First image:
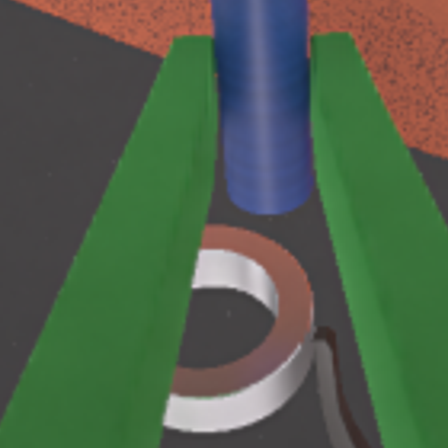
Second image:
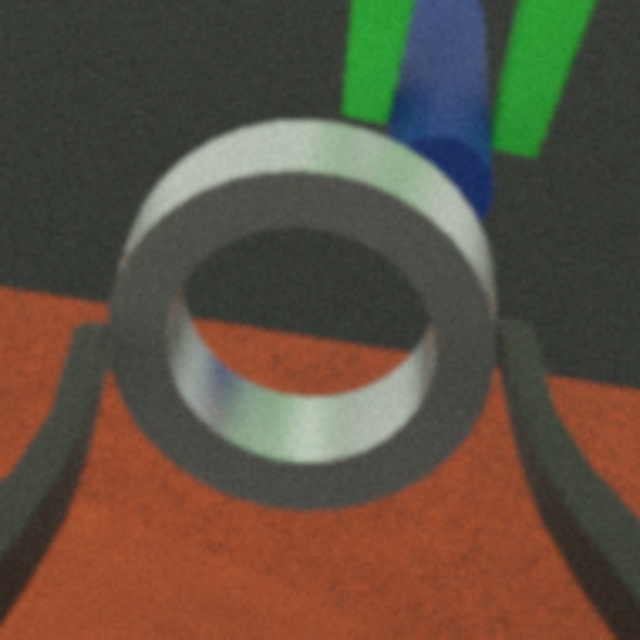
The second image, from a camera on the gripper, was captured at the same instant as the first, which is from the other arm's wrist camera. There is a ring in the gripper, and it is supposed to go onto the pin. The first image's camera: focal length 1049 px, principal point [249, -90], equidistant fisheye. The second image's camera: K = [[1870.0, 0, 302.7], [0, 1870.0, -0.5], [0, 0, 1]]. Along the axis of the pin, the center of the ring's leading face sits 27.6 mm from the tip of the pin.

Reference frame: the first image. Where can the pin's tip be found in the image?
[269, 185]

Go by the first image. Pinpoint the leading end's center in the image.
[203, 306]

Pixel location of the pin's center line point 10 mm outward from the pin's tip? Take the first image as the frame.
[272, 235]

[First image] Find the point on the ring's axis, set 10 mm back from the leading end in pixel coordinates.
[209, 341]

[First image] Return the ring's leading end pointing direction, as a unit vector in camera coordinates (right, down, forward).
[-0.07, -0.84, -0.54]

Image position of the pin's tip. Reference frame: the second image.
[437, 188]

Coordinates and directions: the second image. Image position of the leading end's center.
[308, 288]

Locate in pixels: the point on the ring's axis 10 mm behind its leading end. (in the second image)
[300, 344]

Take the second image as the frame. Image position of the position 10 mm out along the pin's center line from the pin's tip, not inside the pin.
[437, 223]

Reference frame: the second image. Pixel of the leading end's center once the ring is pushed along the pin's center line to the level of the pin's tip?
[328, 181]

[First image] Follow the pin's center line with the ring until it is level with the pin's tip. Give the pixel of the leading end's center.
[186, 179]

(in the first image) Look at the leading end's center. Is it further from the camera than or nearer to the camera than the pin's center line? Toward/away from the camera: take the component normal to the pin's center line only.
Further

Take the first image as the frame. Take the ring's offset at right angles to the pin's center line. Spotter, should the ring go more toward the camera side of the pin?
Yes

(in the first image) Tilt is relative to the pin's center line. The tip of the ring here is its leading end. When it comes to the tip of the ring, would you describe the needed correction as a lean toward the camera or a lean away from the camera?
Away

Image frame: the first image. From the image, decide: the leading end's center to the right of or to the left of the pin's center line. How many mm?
Left, 11.4 mm

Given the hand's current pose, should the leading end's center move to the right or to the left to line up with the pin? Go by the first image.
Right

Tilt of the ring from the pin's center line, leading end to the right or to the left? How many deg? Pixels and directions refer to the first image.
Left, 2°

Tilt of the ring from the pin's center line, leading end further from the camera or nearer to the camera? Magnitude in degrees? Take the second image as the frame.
Nearer, 5°

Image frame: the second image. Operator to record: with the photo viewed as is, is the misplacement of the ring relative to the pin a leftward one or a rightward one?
Leftward

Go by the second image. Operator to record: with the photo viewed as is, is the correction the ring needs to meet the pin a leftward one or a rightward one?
Rightward
